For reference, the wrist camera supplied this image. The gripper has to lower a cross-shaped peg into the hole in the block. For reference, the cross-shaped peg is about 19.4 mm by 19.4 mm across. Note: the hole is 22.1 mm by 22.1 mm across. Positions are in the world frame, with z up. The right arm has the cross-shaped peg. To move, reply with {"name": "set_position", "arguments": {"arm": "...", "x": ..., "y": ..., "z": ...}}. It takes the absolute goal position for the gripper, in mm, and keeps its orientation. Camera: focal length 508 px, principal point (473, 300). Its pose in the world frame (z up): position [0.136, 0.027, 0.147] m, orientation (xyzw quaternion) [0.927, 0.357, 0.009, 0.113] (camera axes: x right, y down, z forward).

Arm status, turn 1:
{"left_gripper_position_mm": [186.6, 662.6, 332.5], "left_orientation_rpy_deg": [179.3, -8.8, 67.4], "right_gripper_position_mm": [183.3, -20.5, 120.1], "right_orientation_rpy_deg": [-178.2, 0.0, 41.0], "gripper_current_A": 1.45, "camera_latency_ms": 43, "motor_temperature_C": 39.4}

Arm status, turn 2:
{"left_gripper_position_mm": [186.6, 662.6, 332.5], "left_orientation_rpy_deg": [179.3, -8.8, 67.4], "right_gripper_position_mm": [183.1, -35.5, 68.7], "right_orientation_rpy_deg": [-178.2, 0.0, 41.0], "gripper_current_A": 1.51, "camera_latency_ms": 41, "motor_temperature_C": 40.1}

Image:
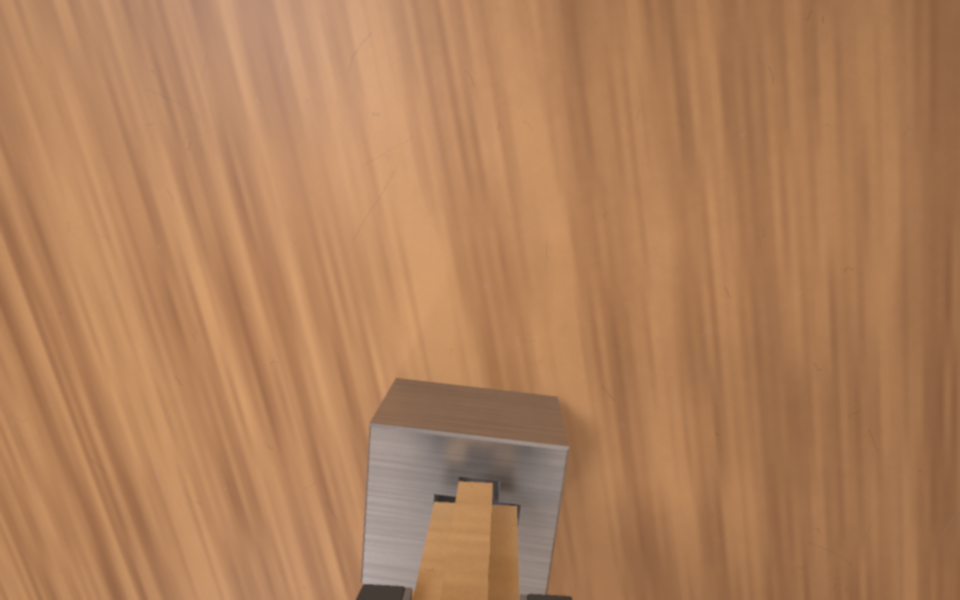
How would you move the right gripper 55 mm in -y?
{"name": "set_position", "arguments": {"arm": "right", "x": 183.1, "y": -90.5, "z": 68.7}}
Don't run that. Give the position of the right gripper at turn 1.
[183.3, -20.5, 120.1]
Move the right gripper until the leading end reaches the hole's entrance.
{"name": "set_position", "arguments": {"arm": "right", "x": 186.9, "y": -40.5, "z": 60.3}}
